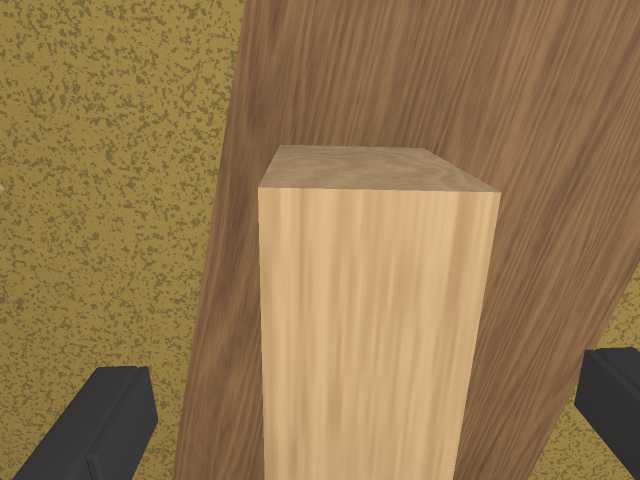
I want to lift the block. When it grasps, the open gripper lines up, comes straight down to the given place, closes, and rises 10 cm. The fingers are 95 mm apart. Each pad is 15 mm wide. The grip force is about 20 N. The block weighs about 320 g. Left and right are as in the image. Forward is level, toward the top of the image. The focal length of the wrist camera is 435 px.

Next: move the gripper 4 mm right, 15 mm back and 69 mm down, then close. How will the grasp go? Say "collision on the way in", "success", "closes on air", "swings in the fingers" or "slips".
success

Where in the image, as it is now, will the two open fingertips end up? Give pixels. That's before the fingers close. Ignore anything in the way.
(232, 304) and (478, 295)

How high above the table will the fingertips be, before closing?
45 mm

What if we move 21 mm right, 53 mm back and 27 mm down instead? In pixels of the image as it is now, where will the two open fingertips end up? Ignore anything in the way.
(267, 471) and (561, 460)

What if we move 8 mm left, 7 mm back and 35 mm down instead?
(171, 335) and (482, 323)
